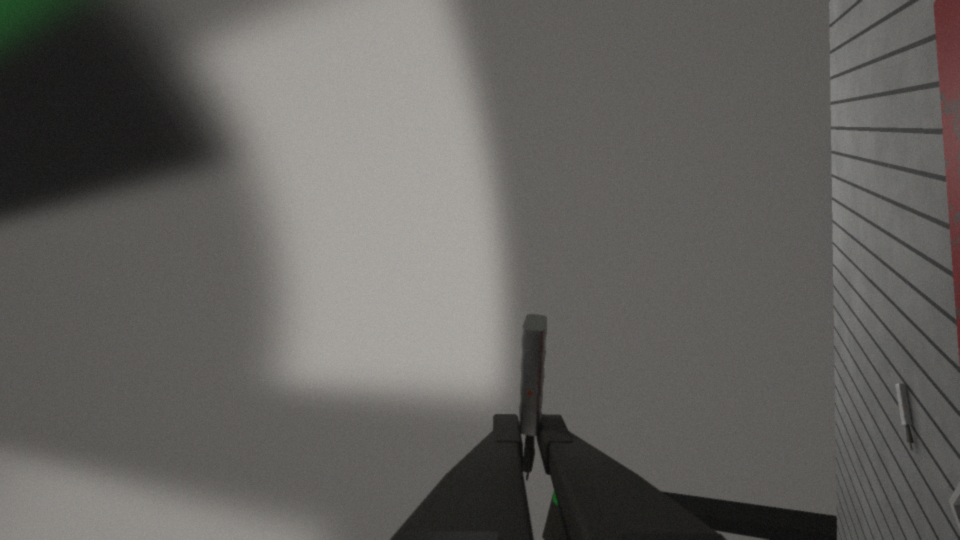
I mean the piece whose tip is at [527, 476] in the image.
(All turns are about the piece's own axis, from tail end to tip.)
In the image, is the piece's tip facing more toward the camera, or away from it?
Away
